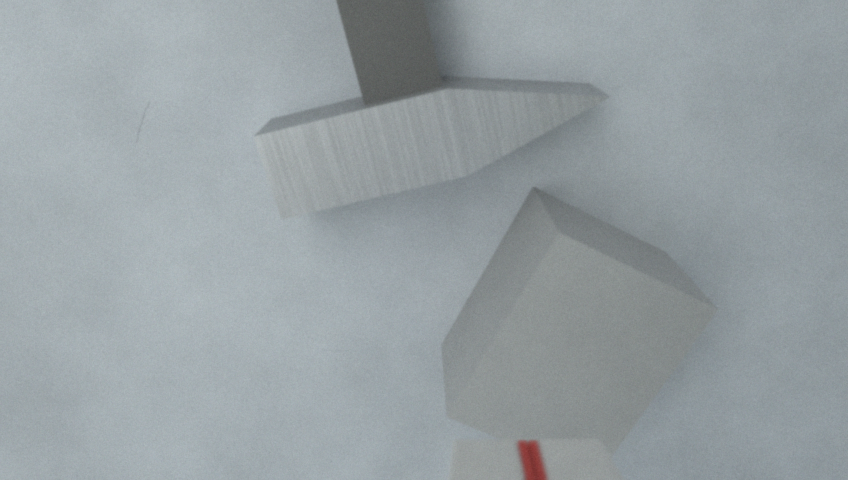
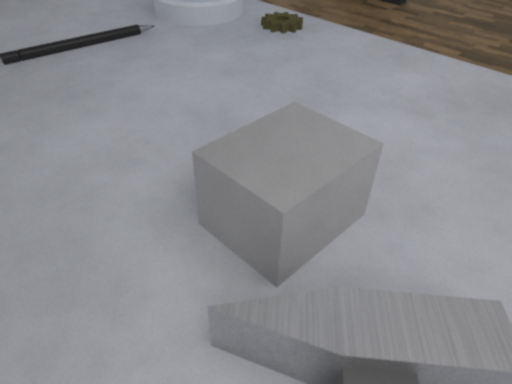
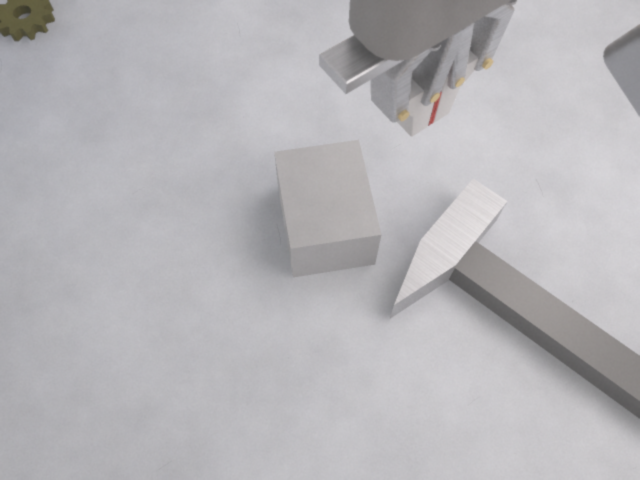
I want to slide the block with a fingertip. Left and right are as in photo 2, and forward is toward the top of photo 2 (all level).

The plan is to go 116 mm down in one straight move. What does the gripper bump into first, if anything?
The block
